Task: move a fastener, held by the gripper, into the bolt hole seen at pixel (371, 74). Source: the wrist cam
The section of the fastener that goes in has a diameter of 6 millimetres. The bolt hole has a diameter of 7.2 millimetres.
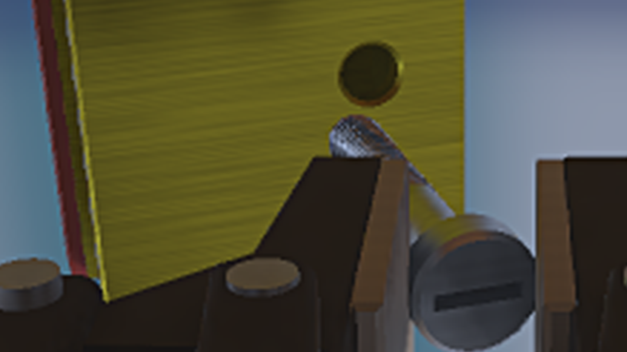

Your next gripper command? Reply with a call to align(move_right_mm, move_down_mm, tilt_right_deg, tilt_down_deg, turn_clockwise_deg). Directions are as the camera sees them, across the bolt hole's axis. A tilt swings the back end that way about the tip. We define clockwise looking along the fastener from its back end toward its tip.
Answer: align(8.3, 1.2, 1, 2, 0)
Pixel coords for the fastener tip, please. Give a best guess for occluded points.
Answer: (354, 139)
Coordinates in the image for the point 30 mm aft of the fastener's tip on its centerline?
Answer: (442, 250)
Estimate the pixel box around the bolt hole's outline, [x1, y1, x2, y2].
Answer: [342, 46, 399, 102]
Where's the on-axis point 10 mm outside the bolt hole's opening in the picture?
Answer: (395, 102)
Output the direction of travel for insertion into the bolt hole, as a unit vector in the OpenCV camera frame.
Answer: [-0.35, -0.41, 0.84]
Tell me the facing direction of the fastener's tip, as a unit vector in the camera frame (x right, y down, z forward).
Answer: [-0.34, -0.39, 0.86]
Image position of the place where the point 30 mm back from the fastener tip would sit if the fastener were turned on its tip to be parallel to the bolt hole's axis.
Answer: (447, 259)
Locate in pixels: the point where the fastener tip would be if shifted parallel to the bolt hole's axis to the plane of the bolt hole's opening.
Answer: (303, 73)
